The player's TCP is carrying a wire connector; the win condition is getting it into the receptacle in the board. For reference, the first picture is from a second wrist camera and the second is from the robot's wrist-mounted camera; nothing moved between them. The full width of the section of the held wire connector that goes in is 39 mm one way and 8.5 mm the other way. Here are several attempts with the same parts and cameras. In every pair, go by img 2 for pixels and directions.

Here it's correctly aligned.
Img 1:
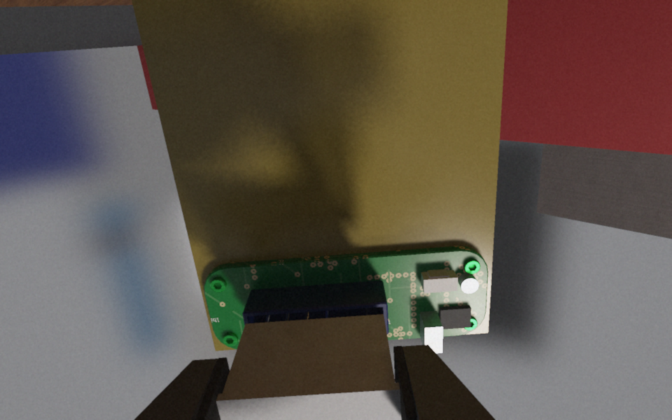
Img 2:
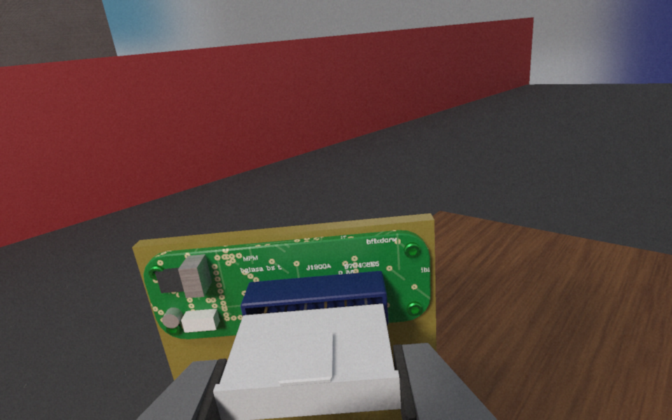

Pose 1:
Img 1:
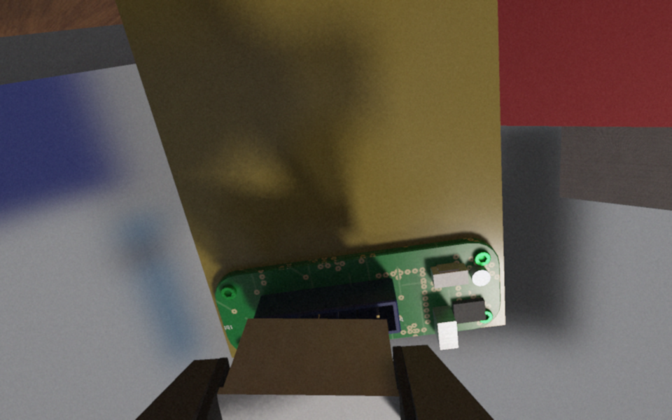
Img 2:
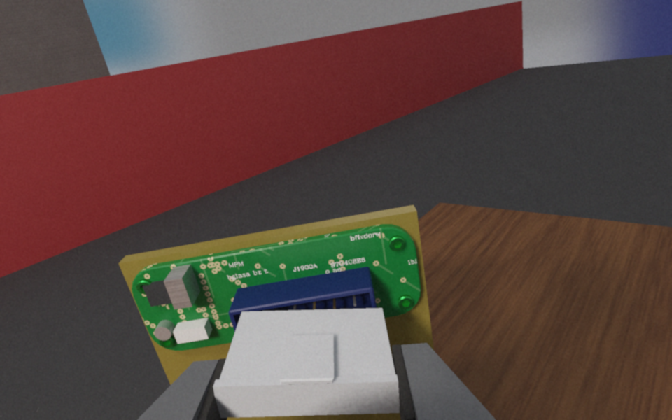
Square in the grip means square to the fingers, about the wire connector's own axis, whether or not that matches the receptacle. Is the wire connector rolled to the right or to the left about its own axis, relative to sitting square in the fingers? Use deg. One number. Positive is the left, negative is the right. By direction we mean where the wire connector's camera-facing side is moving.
-5
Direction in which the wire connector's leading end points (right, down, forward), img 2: [-0.01, -0.37, 0.93]

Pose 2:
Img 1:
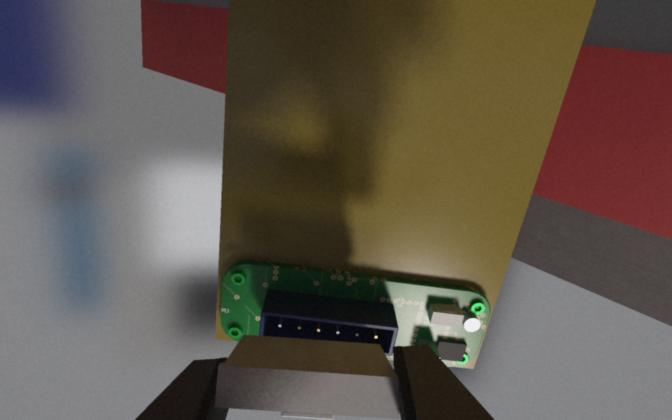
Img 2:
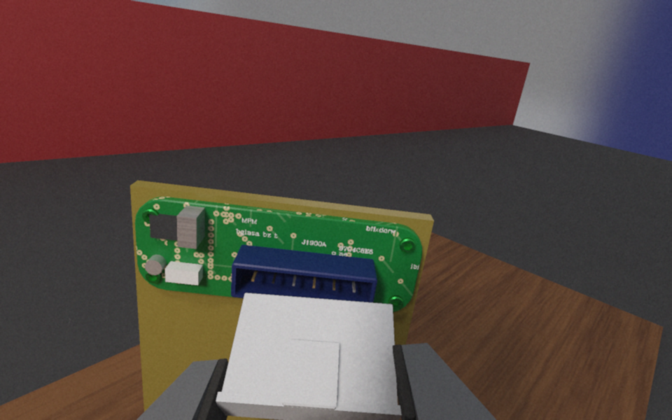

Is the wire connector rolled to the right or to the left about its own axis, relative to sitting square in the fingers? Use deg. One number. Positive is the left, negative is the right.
-9
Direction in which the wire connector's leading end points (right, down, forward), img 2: [0.05, -0.72, 0.69]

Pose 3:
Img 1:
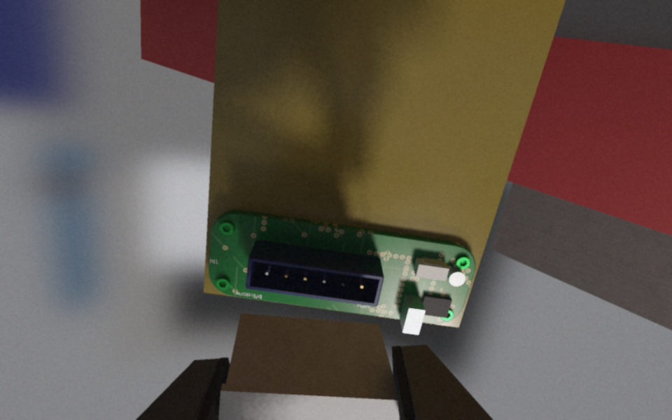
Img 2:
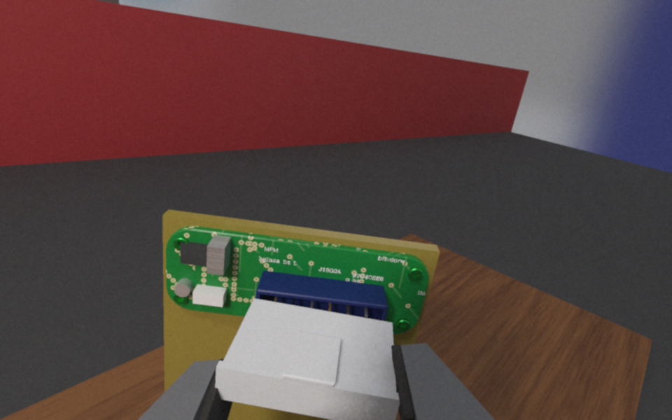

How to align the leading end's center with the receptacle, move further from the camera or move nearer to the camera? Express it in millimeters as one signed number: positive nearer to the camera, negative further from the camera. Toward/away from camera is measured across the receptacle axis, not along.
-7.0

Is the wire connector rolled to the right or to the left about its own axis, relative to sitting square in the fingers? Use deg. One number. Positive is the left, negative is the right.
-14
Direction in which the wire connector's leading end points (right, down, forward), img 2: [0.09, -0.36, 0.93]

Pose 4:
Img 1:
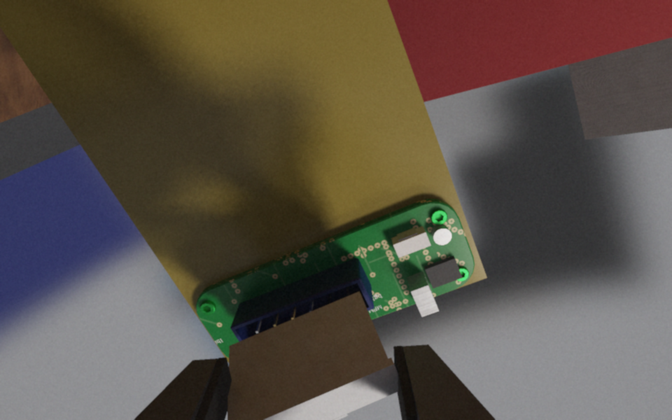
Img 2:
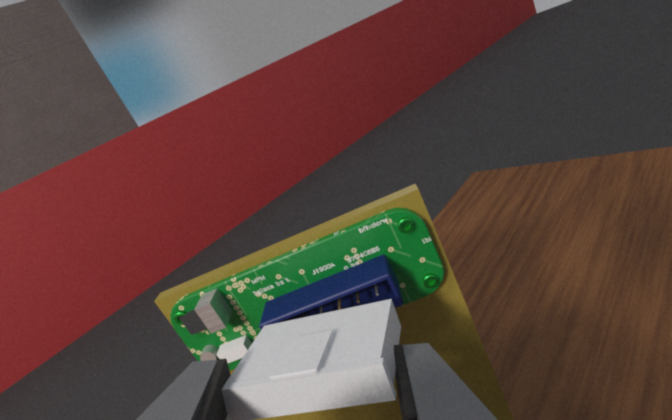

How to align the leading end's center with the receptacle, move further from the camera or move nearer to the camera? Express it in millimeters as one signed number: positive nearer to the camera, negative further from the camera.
0.0

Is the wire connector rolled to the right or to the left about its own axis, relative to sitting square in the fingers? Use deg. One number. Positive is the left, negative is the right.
14
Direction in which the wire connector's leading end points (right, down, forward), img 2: [0.22, -0.30, 0.93]

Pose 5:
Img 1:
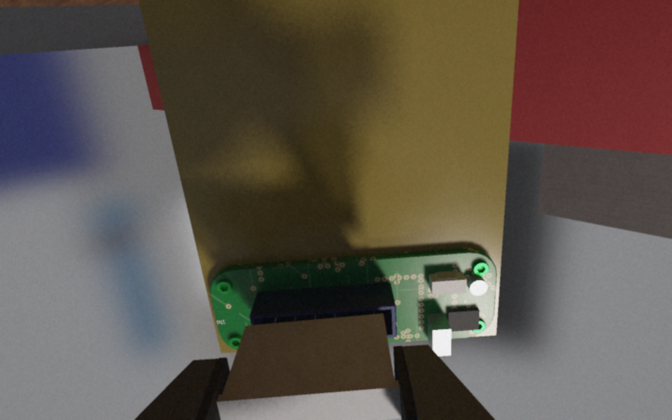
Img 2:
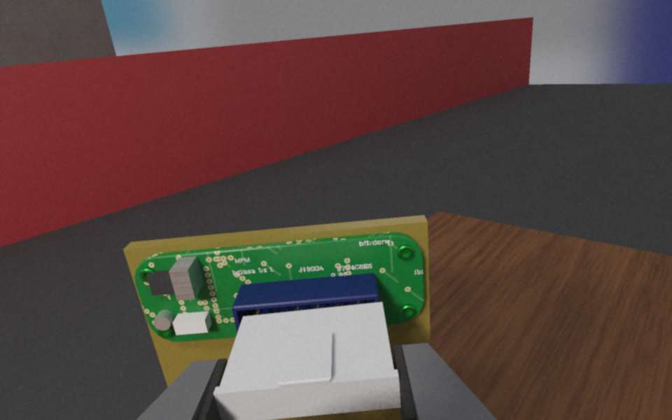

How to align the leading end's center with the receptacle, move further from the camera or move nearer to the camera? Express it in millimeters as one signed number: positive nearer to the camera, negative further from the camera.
-0.5

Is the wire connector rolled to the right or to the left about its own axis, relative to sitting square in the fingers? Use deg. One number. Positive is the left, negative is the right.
1
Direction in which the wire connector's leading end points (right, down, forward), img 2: [0.00, -0.38, 0.92]
